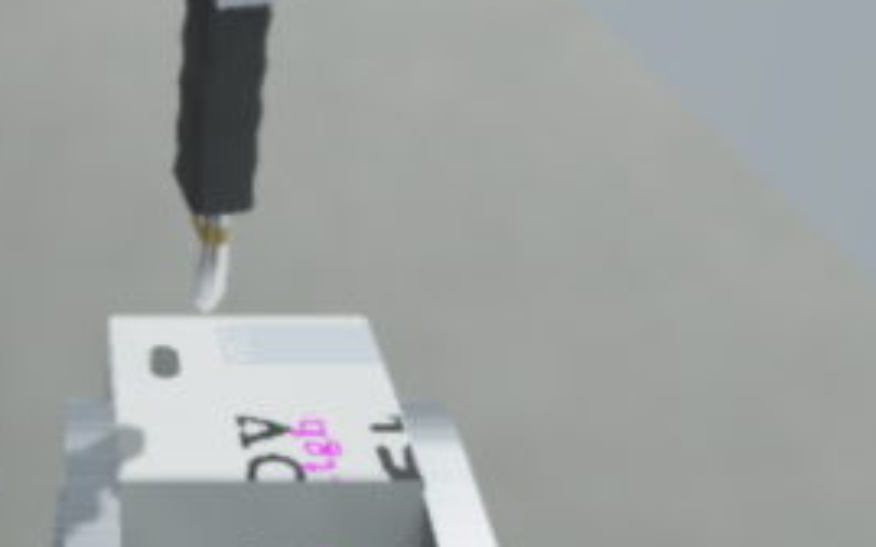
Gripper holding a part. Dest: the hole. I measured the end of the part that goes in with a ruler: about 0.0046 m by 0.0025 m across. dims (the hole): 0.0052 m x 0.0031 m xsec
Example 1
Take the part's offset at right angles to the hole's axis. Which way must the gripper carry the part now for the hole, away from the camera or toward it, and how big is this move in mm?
Away from the camera, 7.7 mm.
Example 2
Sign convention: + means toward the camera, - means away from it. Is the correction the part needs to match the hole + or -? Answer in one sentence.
The correction is -.
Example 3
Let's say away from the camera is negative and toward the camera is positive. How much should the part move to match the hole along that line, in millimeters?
-7.7 mm
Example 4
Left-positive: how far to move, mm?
3.4 mm
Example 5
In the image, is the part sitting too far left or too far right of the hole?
Right
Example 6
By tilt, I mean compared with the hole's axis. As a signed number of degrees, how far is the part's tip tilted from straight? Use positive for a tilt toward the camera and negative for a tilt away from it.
-9°
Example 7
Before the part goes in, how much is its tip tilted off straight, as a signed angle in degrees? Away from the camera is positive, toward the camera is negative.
+9°
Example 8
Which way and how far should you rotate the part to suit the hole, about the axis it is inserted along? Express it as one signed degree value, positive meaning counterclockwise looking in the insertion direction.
-10°
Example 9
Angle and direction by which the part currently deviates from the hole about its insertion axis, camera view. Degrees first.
10° counterclockwise
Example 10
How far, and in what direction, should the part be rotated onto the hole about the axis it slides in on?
10 degrees clockwise
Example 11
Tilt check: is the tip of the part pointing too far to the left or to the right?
left
